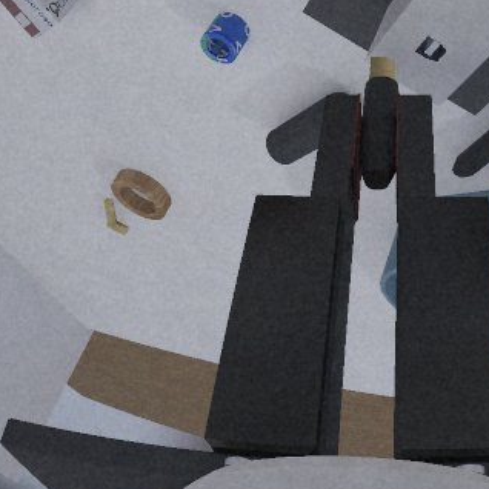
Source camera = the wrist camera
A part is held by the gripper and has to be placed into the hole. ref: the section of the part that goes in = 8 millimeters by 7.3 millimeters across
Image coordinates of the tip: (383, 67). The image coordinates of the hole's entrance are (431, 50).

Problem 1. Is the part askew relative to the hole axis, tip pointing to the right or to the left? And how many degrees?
11 degrees left
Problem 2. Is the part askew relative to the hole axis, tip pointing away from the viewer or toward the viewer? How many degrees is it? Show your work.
If it were straight, the part would be seen about 46° from end-on
It's seen about 35° from end-on
Its back end leans 46 - 35 = 11° toward the viewer, so its tip points away from the viewer
Final answer: 11 degrees away
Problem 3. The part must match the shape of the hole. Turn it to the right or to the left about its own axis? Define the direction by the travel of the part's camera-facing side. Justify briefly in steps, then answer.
Across its tip, its midline runs from (371, 67) to (395, 67)
Matched to the hole, that would run from (373, 62) to (393, 72)
So it's rolled about 31° to the left
Final answer: Right
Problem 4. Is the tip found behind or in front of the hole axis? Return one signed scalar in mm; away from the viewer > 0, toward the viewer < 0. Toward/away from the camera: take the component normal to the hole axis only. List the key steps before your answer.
Tip at (383, 67), hole at (431, 50)
Gap along the axis ≈ 8.1 mm
Pushed straight in, it lands at (390, 50)
Its miss has a component of 14.8 px away from the viewer
Scale that way ≈ 2.31 px/mm
Offset = 14.8 / 2.31 = 6.4 mm
Final answer: +6.4
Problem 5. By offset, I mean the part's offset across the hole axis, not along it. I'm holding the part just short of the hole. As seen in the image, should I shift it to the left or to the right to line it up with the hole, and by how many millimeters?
To the right, 12.2 mm
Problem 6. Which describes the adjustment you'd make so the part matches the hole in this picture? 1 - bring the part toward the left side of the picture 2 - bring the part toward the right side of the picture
2
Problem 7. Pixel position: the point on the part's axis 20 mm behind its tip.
(381, 107)
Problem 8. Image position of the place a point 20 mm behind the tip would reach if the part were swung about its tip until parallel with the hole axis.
(364, 113)
